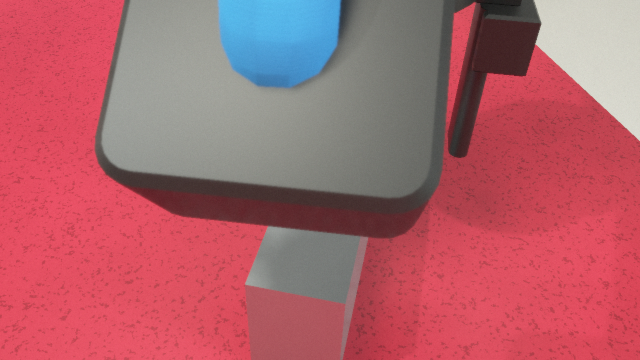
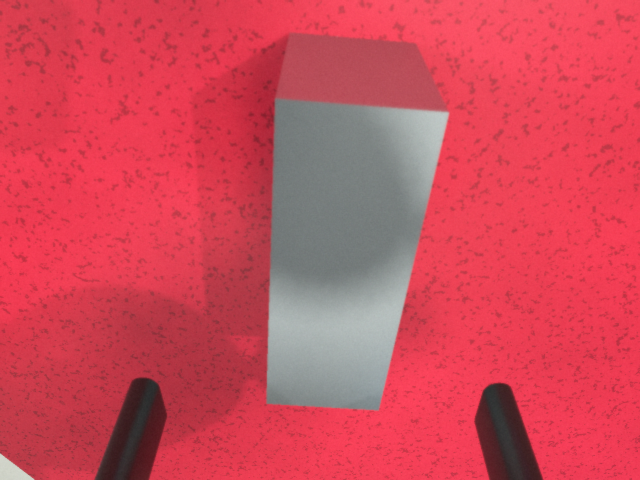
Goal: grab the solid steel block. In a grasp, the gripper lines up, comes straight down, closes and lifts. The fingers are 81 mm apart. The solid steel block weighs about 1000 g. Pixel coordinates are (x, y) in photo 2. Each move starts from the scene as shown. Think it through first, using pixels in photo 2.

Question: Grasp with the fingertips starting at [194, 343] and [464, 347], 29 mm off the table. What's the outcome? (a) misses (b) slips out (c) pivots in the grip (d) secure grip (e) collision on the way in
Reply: Way in: clear.
The fingers overlap it by 16 mm from their tips.
Width at the pads: 32 mm
Once gripped, the pads press on it head-on.
Weight: about 1000 g
Center of mass: [337, 233], 39 mm horizontally from the middle of where it's gripped
That's more twist than the pads can resist.
Answer: c

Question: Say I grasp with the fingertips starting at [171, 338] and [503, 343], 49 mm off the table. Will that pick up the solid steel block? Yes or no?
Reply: Way in: clear.
Between the pads: nothing. They close 4 mm short of it.
Answer: No

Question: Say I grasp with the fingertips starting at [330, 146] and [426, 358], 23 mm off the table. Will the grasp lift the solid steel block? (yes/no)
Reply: Way in: a finger hits the solid steel block at [361, 179].
Answer: no

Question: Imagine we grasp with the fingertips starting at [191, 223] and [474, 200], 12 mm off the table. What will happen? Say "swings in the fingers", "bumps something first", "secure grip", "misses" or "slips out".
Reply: Way in: clear.
The fingers overlap it by 33 mm from their tips.
Width at the pads: 35 mm
Once gripped, the pads press on it head-on.
Weight: about 1000 g
Center of mass: [337, 233], 0 mm horizontally from the middle of where it's gripped
The pads can hold that.
Answer: secure grip

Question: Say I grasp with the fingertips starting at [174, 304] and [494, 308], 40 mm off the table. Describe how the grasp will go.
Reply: Way in: clear.
The fingers overlap it by 5 mm from their tips.
Width at the pads: 32 mm
Once gripped, the pads press on it head-on.
Weight: about 1000 g
Center of mass: [337, 233], 10 mm horizontally from the middle of where it's gripped
The pads can hold that.
Answer: It's held firmly, and lifts cleanly.

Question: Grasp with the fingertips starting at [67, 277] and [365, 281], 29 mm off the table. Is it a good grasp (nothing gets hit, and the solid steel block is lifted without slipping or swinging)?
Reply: Way in: a finger hits the solid steel block at [369, 340].
Answer: No.

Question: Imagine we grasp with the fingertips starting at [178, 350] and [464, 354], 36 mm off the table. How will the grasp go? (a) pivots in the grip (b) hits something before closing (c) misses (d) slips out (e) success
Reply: Way in: clear.
The fingers overlap it by 9 mm from their tips.
Width at the pads: 33 mm
Once gripped, the pads press on it about 5° from head-on.
Weight: about 1000 g
Center of mass: [337, 233], 32 mm horizontally from the middle of where it's gripped
That's more twist than the pads can resist.
Answer: a
